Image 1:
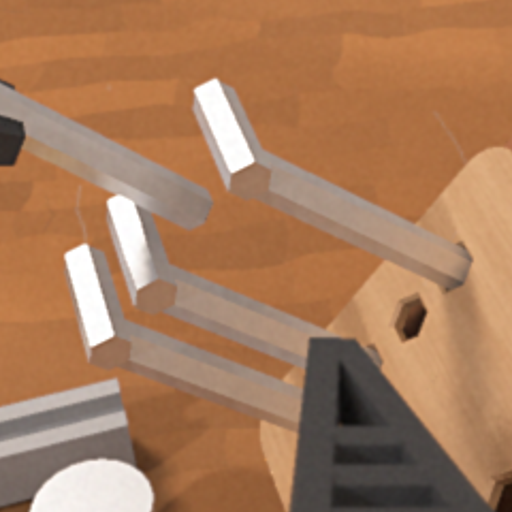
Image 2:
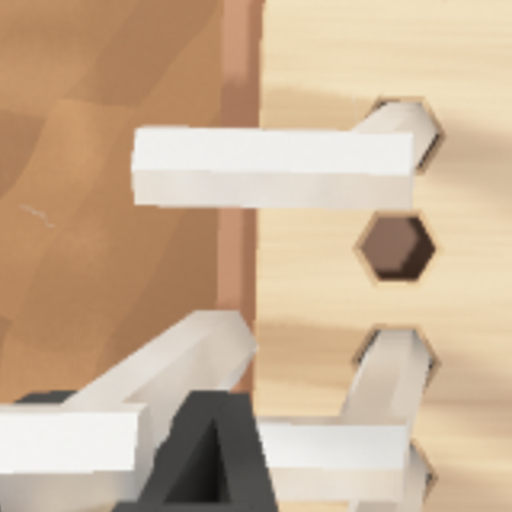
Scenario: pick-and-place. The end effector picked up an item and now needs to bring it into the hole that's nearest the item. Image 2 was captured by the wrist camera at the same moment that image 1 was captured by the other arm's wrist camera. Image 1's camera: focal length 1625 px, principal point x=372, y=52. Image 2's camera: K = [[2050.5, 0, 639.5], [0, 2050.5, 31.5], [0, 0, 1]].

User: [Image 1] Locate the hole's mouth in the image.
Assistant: x=407, y=318
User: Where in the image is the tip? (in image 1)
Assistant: x=200, y=211
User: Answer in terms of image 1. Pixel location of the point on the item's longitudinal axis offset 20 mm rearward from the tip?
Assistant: x=86, y=153
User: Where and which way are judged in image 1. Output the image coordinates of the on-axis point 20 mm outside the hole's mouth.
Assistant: x=304, y=273
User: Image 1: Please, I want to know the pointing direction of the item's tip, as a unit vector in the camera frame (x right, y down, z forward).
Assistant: [0.70, 0.44, 0.57]
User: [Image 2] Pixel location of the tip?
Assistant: x=217, y=345
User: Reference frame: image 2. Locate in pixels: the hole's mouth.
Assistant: x=398, y=249
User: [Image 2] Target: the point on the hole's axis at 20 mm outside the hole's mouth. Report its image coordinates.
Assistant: x=383, y=279
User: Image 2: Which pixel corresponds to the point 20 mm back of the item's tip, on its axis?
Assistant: x=171, y=385
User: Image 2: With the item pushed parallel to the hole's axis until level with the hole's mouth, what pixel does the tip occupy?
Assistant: x=270, y=286
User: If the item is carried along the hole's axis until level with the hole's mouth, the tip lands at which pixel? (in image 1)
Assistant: x=367, y=286
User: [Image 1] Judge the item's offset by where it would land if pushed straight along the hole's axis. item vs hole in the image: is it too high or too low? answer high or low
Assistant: high
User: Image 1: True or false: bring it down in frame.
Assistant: True
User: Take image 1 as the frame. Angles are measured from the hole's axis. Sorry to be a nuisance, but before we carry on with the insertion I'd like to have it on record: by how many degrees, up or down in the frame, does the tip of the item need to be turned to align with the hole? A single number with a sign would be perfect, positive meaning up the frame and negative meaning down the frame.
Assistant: +2.0°
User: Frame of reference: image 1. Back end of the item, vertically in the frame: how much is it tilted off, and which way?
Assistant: 2.0°, up
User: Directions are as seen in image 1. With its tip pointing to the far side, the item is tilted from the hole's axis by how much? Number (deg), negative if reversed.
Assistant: 0.8
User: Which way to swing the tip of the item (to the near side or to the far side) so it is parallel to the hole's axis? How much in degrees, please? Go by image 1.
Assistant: 0.8 degrees to the near side
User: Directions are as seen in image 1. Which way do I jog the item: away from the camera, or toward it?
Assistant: toward
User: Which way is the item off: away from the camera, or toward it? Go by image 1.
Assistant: away
